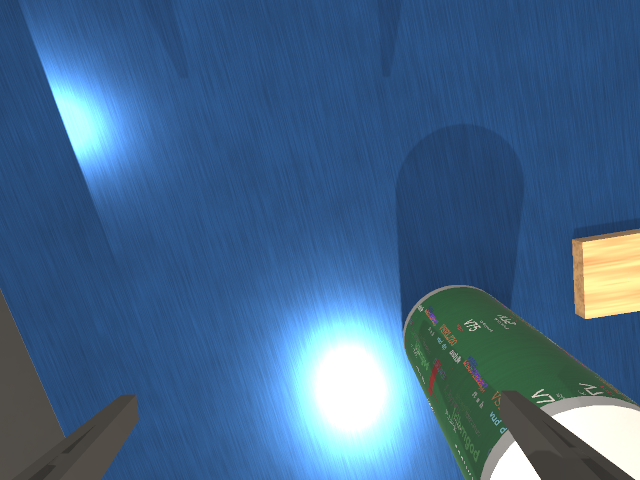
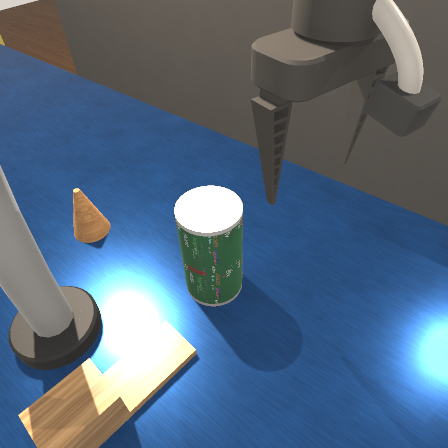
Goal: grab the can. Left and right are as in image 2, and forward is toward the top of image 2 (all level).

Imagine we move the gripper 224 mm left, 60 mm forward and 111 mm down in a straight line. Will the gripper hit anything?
Yes.
